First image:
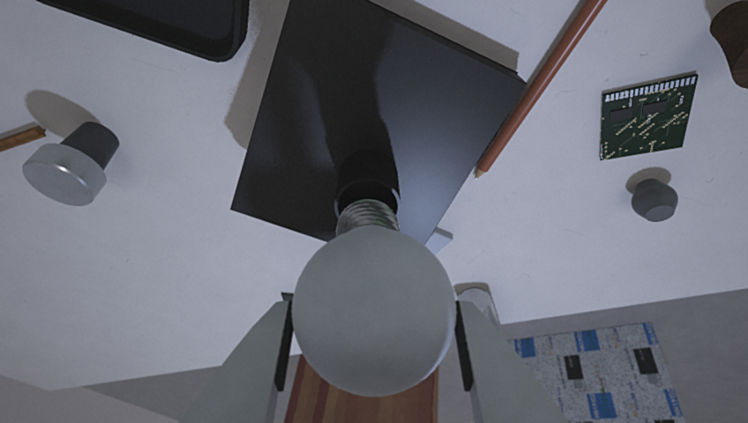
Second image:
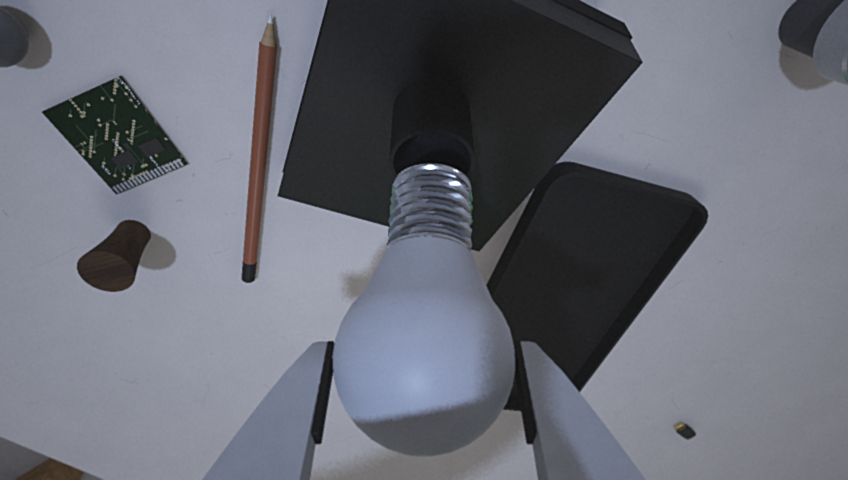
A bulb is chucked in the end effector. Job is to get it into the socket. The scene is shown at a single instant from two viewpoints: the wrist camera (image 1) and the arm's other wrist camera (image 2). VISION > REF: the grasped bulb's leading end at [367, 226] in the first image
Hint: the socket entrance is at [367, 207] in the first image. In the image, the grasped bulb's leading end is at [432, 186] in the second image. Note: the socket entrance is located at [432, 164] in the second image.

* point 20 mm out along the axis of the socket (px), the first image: [367, 234]
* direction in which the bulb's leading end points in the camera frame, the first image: [-0.05, -0.40, 0.91]
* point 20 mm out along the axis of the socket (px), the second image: [432, 207]
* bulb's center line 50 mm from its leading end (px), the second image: [424, 337]
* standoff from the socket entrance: 12.3 mm
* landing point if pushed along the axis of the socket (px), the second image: [431, 160]
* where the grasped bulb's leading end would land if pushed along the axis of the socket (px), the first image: [367, 210]
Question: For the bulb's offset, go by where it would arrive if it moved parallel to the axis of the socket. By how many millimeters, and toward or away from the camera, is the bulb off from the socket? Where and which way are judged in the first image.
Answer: 1.4 mm away from the camera.
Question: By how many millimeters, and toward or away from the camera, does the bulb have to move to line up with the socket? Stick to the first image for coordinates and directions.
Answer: 1.4 mm toward the camera.
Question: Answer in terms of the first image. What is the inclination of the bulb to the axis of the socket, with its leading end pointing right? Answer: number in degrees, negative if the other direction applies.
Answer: -2.5
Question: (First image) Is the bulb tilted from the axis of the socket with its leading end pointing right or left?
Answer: left
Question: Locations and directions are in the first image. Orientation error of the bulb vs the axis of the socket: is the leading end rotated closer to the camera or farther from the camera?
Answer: farther
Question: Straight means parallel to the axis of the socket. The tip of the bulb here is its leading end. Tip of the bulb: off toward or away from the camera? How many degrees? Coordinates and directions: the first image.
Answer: Away, 9.6°
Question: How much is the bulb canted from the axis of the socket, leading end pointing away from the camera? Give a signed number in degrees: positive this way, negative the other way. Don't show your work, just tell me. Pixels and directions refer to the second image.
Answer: -9.4
